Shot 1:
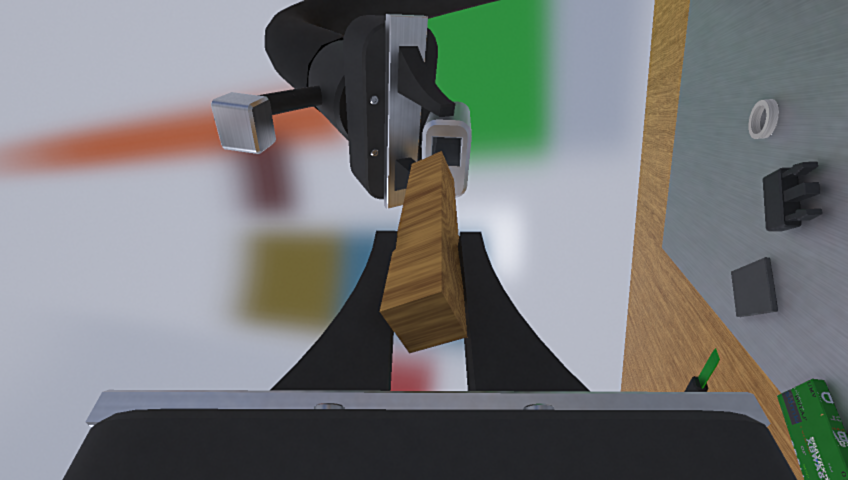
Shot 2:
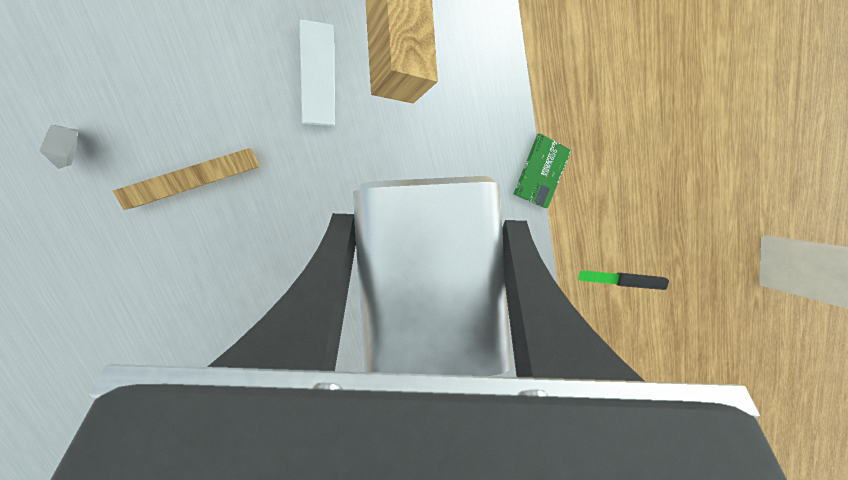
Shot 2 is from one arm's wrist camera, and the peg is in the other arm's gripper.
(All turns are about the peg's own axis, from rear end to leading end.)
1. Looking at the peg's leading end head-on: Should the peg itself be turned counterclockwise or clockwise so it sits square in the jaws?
counterclockwise

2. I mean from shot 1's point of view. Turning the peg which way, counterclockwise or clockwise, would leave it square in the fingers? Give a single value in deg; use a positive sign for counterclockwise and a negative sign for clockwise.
-26

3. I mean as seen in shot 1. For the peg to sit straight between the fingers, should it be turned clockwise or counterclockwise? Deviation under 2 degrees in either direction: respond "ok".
clockwise
